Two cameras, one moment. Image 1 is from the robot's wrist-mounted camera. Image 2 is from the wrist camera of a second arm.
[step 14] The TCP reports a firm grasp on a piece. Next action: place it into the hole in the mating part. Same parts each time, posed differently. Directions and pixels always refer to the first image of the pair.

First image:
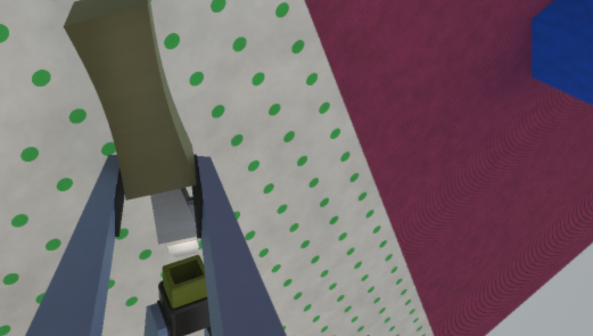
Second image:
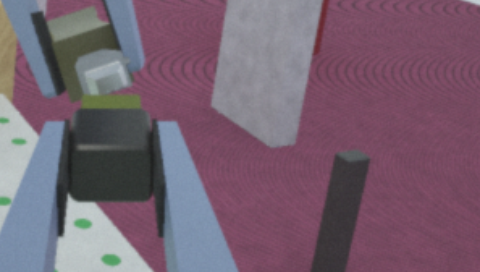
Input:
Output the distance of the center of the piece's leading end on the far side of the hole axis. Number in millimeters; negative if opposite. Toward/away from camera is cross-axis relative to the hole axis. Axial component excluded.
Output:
-1
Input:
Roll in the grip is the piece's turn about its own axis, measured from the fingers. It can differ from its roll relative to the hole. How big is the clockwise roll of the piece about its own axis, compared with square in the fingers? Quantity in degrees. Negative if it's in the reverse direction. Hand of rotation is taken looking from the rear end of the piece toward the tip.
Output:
-2
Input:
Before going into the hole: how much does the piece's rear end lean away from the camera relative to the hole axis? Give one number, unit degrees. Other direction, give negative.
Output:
+9
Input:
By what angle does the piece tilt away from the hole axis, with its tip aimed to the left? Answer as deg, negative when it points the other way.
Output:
-13

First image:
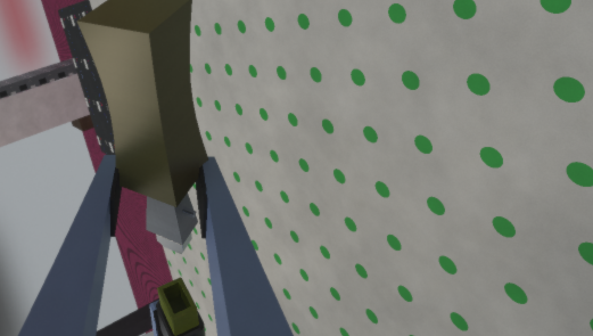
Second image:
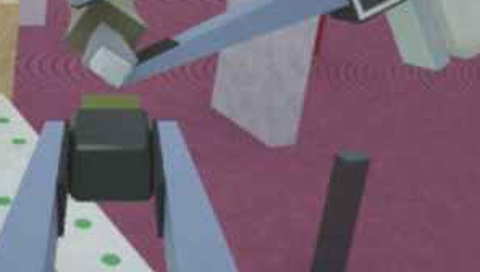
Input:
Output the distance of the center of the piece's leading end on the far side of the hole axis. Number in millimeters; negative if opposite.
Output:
+1
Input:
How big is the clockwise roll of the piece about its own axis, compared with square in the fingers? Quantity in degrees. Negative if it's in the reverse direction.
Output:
+32
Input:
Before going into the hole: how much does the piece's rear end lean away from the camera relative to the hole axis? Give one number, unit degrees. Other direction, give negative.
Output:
+3
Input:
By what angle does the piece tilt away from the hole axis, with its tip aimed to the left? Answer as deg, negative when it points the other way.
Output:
-1

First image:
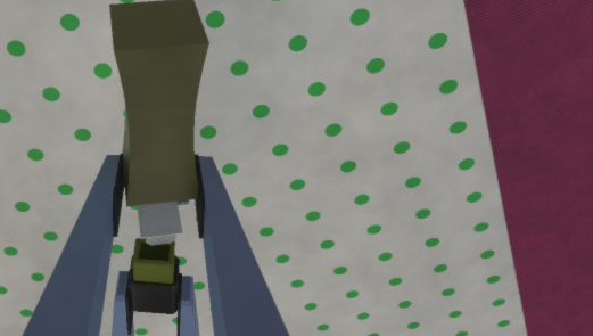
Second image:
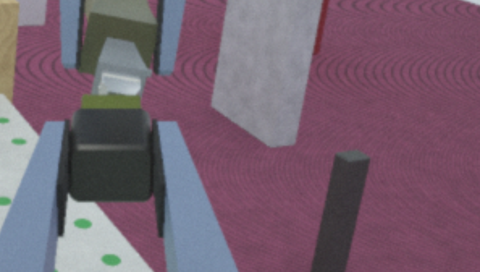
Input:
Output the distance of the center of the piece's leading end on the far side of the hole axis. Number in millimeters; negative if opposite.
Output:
0
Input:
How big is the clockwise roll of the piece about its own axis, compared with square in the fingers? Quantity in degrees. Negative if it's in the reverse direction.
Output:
-8
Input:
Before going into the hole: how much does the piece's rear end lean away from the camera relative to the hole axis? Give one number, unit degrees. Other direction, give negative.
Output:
-2
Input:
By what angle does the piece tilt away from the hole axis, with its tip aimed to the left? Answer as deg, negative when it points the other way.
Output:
0

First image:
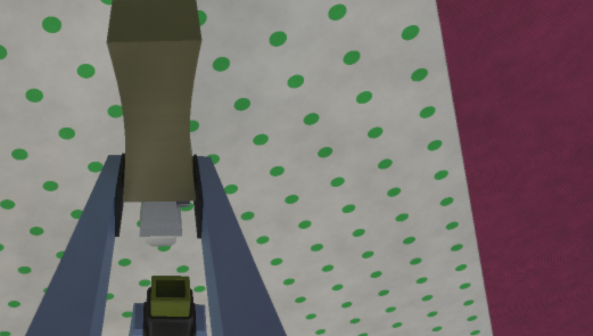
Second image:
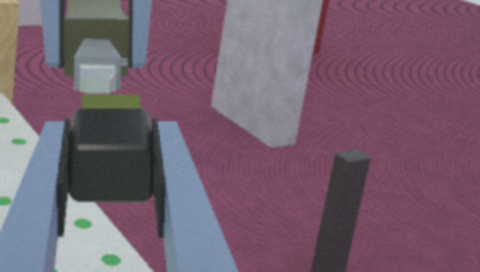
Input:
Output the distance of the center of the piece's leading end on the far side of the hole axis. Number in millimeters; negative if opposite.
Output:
+3
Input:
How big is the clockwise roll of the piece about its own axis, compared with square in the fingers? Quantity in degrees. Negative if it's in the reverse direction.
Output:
-1
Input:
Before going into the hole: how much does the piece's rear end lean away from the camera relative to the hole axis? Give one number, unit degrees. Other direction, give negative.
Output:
+3
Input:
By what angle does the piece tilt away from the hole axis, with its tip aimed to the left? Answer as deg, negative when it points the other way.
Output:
-2
